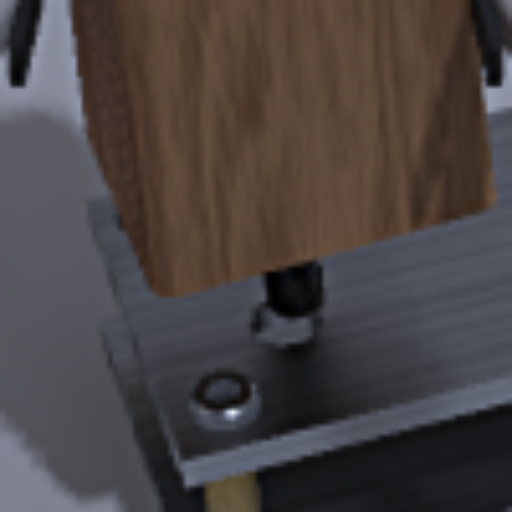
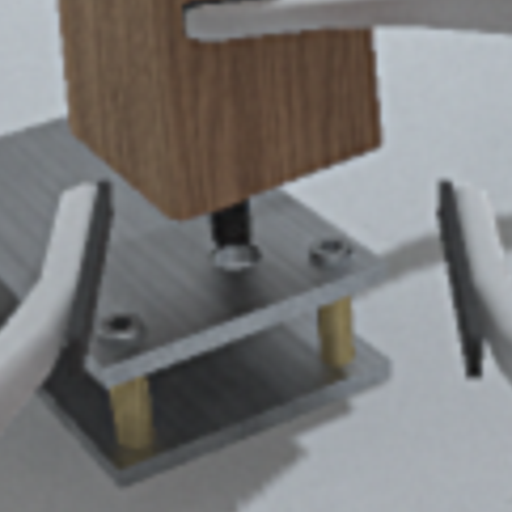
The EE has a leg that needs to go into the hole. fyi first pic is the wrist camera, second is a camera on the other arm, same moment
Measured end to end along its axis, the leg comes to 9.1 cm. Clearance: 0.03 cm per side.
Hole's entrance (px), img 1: [284, 320]
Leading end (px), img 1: [296, 301]
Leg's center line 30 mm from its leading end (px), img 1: [263, 35]
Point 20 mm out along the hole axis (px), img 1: [273, 148]
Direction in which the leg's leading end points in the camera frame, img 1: [0.11, 0.92, 0.37]
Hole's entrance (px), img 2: [235, 254]
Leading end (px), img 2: [232, 237]
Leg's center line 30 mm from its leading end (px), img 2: [214, 43]
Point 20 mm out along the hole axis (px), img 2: [224, 125]
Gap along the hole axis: 2 mm
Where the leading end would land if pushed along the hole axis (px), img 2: [233, 250]
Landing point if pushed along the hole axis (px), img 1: [297, 319]
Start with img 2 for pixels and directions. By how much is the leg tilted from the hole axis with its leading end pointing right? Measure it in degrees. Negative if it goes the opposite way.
0
